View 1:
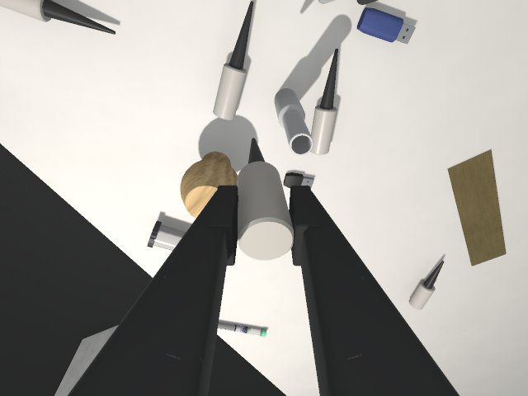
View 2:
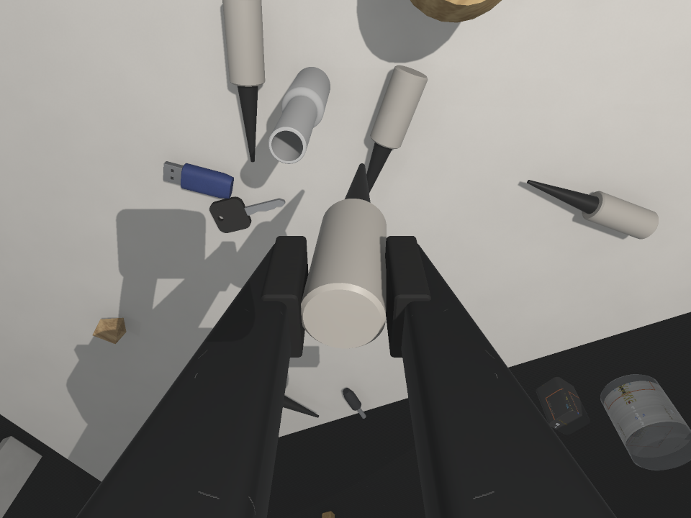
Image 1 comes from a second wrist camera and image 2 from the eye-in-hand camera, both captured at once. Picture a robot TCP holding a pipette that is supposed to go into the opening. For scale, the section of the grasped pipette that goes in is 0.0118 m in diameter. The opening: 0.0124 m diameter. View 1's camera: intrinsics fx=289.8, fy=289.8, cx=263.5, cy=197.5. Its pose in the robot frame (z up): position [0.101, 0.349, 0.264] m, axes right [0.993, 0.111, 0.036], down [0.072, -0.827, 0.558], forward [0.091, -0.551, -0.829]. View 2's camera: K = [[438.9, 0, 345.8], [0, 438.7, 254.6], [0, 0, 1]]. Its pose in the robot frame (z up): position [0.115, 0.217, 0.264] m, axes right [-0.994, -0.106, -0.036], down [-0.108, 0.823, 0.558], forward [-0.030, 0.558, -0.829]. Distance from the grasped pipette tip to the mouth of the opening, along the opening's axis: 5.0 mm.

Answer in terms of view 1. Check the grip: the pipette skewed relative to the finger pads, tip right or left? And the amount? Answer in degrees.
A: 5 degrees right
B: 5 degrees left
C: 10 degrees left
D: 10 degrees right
B

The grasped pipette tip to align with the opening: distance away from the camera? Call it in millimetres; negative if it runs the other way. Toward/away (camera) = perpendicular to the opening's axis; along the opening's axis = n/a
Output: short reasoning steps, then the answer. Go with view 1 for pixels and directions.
View 1: tip at (253,139), opening at (301,145)
View 2: tip at (362,166), opening at (287,146)
Let g be the gap along the axis, d the offset away from view 1's camera, and s the offset to the right in view 1
s ≈ -27.5 mm
In view 1 it looks -12.7 mm out along the axis: 0.43 g + 0.89 d + 0.16 s = -12.7
In view 2 it looks -5.1 mm out along the axis: 0.38 g - 0.73 d + 0.56 s = -5.1
Solving: g = 4.8 mm, d = -11.6 mm
Answer: 11.6

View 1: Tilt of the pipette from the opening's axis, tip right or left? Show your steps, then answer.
Tip at (253,139)
50 mm back along its center line: (259,183)
If it were straight, that would be at (254,183)
The difference has a component of 4.9 px right
At about 2.25 px/mm, that's 4.9 / 2.25 = 2.2 mm
Its rear end leans asin(2.2 / 50) = 3° that way, so its tip points left
Answer: left
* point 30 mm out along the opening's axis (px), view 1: (309,168)
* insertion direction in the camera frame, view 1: [-0.04, -0.56, 0.83]
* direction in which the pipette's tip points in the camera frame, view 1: [-0.08, -0.56, 0.83]
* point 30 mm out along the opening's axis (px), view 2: (274,177)
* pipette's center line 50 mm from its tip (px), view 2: (353,232)
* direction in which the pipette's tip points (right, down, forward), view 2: [0.08, -0.56, 0.83]
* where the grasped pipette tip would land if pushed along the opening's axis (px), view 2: (362,161)
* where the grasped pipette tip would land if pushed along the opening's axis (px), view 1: (253,136)
